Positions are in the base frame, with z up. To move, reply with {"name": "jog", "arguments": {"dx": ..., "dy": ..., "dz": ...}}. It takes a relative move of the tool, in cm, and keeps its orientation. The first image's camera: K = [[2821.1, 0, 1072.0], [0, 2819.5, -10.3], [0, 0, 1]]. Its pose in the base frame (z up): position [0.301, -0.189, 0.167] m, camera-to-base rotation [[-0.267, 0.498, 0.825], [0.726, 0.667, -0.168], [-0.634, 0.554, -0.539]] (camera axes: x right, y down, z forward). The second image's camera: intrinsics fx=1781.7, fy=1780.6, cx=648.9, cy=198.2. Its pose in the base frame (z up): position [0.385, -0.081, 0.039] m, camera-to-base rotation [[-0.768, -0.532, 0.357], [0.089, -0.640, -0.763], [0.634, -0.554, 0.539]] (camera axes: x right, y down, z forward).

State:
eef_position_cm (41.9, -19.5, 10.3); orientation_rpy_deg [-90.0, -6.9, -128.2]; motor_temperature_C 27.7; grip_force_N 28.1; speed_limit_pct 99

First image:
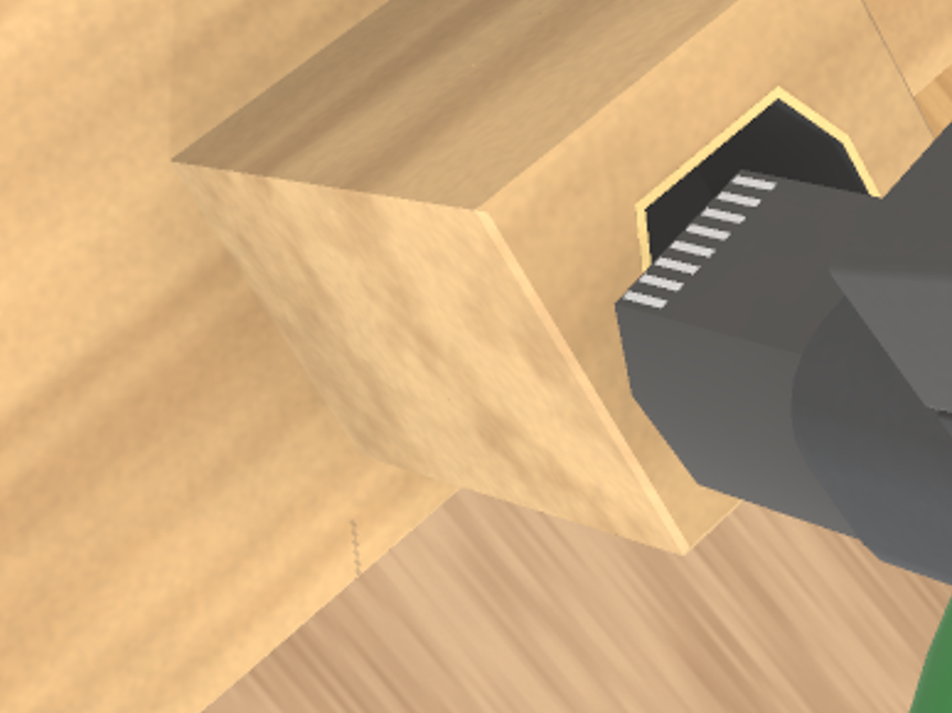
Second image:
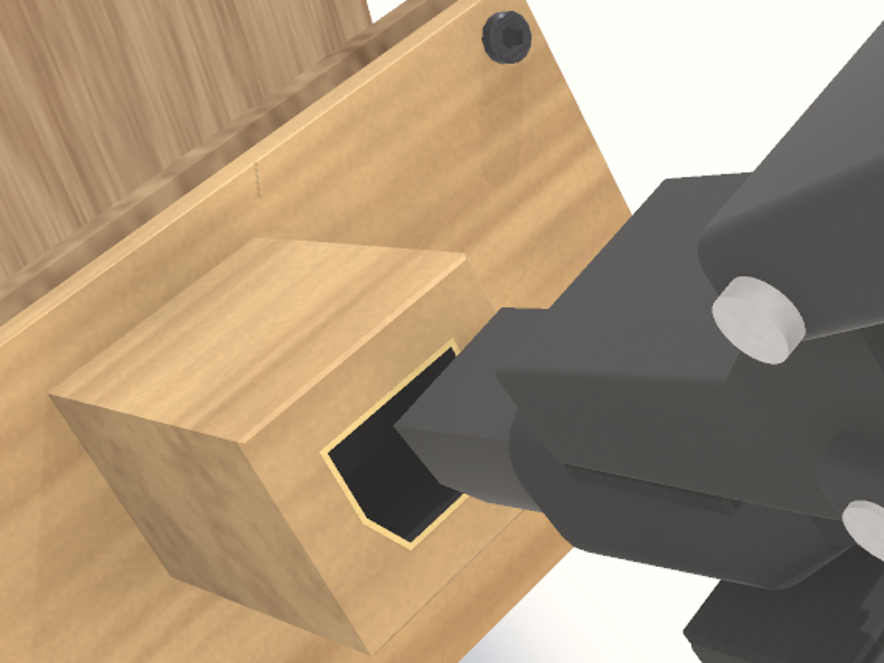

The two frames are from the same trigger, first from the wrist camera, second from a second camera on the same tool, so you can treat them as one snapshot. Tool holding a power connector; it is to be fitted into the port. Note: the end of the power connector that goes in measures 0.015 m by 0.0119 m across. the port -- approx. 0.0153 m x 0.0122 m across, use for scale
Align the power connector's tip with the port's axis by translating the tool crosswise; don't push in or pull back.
{"name": "jog", "arguments": {"dx": 0.0, "dy": 0.0, "dz": -0.6}}
